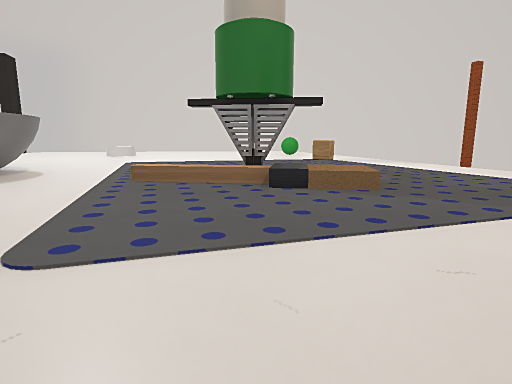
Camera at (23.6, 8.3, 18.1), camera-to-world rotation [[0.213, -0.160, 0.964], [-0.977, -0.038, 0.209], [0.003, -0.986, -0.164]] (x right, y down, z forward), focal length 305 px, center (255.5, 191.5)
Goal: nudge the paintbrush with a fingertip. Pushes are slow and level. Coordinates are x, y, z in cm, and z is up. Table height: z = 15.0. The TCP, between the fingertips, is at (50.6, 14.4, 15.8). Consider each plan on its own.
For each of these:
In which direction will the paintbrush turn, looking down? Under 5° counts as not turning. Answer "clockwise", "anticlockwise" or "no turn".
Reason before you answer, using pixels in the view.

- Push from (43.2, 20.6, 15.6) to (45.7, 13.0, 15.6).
Center of mass: (273, 174)
Path: (146, 175) to (257, 174)
Looking along the push, its line passes 0.1 cm right of the center of mass.
The fingertip meets that side 76° from head-on, so it slides along it, and the force ends up left of the center of mass.
That turns it clockwise.
Answer: clockwise

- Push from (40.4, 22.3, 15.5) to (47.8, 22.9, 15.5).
Center of mass: (273, 174)
Path: (98, 181) to (152, 170)
Looking along the push, its line passes 10.8 cm left of the center of mass.
Pushing on the left turns it clockwise.
Answer: clockwise

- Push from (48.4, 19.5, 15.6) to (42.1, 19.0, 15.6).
Center of mass: (273, 174)
Path: (191, 170) to (159, 178)
Looking along the push, its line passes 7.4 cm right of the center of mass.
Pushing on the right turns it counterclockwise.
Answer: anticlockwise

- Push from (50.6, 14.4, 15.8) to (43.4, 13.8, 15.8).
Center of mass: (273, 174)
Path: (254, 166) to (239, 175)
Looking along the push, its line passes 2.1 cm right of the center of mass.
Pushing on the right turns it counterclockwise.
Answer: anticlockwise

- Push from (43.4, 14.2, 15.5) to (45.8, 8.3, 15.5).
Center of mass: (273, 174)
Path: (233, 180) to (322, 178)
Looking along the push, its line passes 1.8 cm right of the center of mass.
Pushing on the right turns it counterclockwise.
Answer: anticlockwise

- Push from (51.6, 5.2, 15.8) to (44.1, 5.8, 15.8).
Center of mass: (273, 174)
Path: (359, 168) to (362, 177)
Looking along the push, its line passes 6.3 cm left of the center of mass.
Pushing on the left turns it clockwise.
Answer: clockwise
